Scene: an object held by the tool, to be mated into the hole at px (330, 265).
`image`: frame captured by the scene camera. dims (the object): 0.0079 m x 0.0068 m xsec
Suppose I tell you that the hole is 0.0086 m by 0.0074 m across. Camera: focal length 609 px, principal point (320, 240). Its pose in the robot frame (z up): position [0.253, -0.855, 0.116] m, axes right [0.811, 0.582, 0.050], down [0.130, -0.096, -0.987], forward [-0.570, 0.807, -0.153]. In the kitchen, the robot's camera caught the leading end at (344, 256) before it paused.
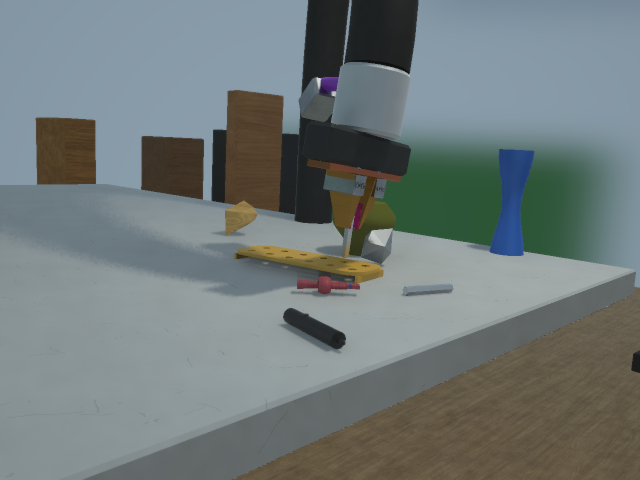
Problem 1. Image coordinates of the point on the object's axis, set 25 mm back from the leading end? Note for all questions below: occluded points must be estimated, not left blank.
(348, 232)
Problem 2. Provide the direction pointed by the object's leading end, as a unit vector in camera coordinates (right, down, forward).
[-0.10, 0.86, 0.50]
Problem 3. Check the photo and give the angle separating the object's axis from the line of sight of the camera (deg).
59°
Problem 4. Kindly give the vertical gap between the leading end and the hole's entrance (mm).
8.5 mm
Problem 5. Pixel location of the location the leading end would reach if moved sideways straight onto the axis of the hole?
(330, 255)
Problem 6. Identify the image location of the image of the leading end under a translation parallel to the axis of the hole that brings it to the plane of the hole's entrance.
(344, 265)
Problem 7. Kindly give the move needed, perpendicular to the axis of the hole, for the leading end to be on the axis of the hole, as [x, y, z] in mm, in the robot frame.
[-9.7, -8.6, 0.0]
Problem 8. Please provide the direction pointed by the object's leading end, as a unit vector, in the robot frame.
[-0.26, 0.26, -0.93]
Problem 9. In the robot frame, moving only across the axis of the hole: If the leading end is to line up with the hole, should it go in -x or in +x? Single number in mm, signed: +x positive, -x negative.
-9.7
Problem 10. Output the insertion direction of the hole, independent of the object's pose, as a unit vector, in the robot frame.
[0.00, 0.00, -1.00]
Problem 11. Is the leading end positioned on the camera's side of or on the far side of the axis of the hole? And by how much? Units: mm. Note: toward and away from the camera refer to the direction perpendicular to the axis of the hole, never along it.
Unclear from this view: somewhere between 3.0 mm to the camera's side and 17.0 mm to the far side. I'd look again from closer, or from another side.
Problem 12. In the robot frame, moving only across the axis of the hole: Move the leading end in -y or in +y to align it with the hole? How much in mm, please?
-y, 8.6 mm
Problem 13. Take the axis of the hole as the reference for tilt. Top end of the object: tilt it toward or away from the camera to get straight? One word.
away
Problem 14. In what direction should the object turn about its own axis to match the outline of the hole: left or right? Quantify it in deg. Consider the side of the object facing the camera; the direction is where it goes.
Hard to tell from this view: probably between 12° left and 42° right. A closer look or another angle would help.
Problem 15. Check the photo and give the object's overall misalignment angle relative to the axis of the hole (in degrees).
21°
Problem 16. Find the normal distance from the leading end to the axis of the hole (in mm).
12.9 mm
